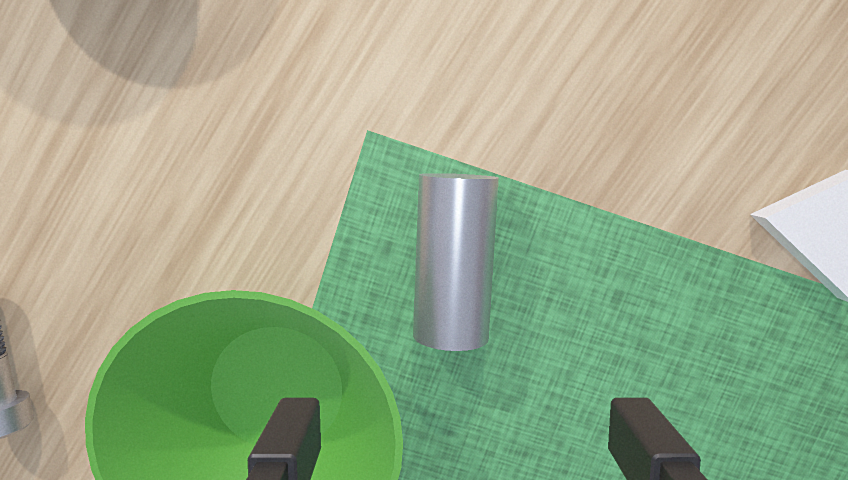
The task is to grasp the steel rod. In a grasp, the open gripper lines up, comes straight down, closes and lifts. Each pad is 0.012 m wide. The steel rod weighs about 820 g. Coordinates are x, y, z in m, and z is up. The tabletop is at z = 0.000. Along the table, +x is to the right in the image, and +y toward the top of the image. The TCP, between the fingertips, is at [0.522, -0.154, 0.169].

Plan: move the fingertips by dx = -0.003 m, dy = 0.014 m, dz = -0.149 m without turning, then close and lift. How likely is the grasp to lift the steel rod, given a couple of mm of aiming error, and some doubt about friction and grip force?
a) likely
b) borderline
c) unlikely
b

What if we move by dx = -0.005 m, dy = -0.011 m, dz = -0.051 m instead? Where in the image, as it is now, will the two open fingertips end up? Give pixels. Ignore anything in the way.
[335, 378] and [544, 378]

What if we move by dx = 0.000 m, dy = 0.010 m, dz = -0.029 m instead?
[337, 346] and [579, 346]

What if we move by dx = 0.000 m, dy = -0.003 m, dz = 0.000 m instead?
[321, 433] and [608, 433]

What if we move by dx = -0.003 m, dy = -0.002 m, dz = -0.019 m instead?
[321, 397] and [574, 397]

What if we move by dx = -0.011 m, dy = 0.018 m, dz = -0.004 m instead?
[279, 350] and [565, 350]

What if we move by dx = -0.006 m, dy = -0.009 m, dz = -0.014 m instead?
[309, 429] and [568, 429]
